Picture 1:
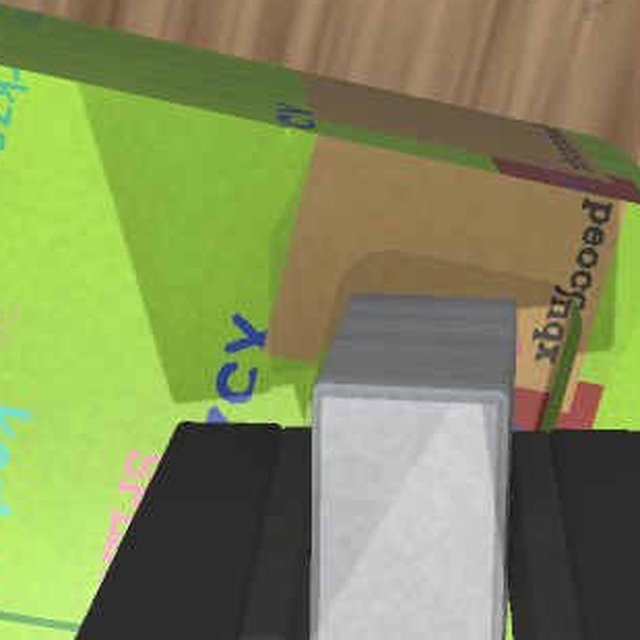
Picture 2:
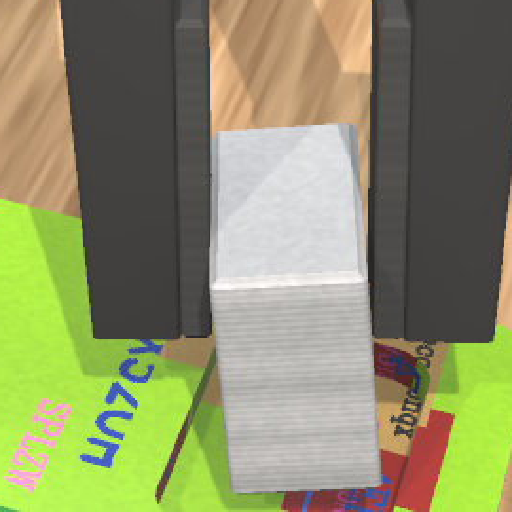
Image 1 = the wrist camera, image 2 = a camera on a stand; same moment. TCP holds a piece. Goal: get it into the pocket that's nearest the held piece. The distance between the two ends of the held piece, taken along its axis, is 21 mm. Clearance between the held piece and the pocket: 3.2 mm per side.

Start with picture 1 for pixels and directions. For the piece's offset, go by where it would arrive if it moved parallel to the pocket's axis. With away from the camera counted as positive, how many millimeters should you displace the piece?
1 mm
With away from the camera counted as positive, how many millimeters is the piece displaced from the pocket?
-1 mm
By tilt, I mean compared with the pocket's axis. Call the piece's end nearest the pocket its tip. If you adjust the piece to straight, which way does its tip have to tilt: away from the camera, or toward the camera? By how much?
Toward the camera, 6 degrees
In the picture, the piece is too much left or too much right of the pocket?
Too much right
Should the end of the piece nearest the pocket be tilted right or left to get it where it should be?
left
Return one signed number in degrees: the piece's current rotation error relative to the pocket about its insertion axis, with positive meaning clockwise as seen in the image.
-13
